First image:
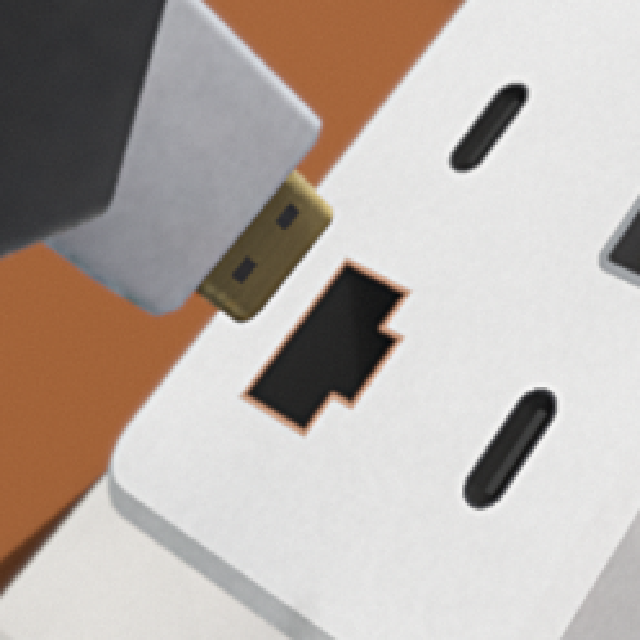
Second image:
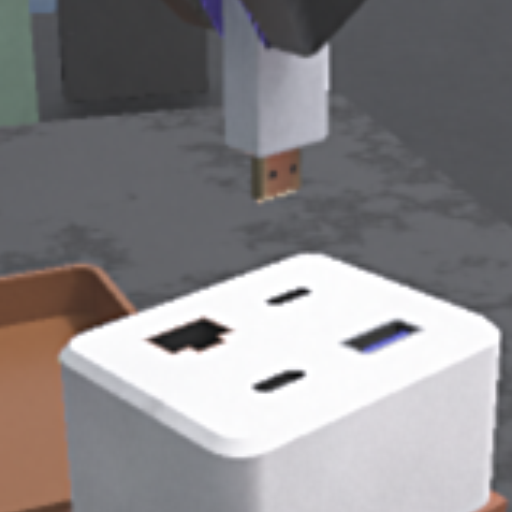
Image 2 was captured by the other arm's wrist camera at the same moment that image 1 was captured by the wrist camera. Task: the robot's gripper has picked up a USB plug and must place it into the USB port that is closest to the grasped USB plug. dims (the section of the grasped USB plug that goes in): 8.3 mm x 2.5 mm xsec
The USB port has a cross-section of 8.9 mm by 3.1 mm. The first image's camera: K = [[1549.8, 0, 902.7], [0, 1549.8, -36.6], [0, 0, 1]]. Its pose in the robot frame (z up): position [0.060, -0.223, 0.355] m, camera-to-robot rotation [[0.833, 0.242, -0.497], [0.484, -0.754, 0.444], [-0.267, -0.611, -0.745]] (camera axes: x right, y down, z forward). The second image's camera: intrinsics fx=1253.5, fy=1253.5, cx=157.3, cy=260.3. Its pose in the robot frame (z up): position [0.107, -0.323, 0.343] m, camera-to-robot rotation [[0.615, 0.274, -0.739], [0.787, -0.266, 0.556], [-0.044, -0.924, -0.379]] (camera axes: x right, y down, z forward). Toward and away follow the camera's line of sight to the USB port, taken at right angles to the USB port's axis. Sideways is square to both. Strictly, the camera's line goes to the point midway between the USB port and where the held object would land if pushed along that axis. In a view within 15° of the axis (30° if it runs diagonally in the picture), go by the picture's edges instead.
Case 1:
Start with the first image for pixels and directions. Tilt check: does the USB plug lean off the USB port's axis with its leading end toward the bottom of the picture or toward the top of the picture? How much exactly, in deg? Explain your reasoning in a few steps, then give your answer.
Leading end at [284, 263]
10 mm back along its center line: [181, 174]
If it were straight, that would be at [179, 176]
The difference has a component of 2.2 px toward the top of the picture
At about 20.19 px/mm, that's 2.2 / 20.19 = 0.1 mm
Its back end leans asin(0.1 / 10) = 1° that way, so its leading end points toward the bottom of the picture
Final answer: 1° down
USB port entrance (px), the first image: [511, 447]
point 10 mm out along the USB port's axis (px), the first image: [443, 391]
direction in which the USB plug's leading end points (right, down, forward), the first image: [0.26, 0.62, 0.74]
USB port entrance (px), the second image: [279, 380]
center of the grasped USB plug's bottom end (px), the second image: [276, 193]
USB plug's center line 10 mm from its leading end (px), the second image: [276, 121]
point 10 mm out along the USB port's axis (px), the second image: [279, 317]
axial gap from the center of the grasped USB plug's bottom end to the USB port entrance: 28.4 mm
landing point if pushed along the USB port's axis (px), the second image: [277, 380]
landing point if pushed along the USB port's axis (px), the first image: [507, 447]
